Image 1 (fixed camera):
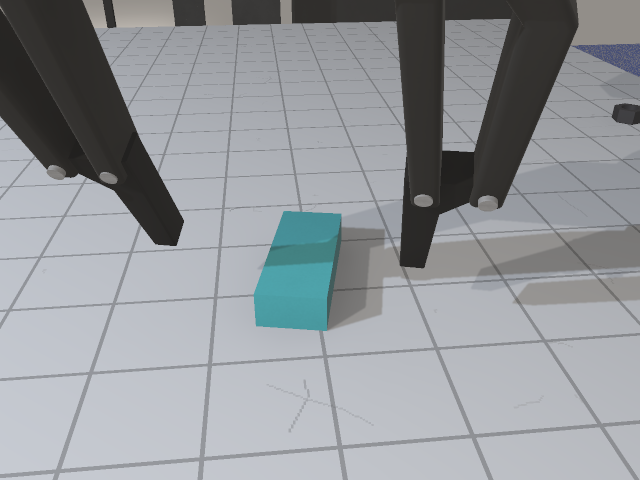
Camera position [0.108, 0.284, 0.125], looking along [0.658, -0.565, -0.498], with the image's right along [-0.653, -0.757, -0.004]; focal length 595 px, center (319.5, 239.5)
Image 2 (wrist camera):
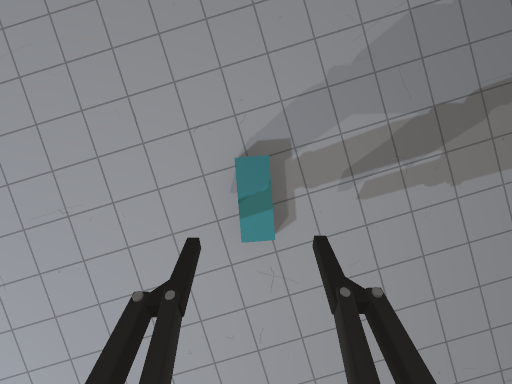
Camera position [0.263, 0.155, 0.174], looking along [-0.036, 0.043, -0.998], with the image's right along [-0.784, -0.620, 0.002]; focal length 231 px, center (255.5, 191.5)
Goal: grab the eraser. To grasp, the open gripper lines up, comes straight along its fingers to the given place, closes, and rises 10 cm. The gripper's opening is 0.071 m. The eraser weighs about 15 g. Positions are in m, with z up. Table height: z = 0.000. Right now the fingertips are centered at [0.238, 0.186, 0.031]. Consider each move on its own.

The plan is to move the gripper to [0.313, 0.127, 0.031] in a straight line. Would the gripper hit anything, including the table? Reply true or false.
false

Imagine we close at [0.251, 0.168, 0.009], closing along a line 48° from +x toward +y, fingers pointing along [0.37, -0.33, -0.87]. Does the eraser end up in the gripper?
Yes.
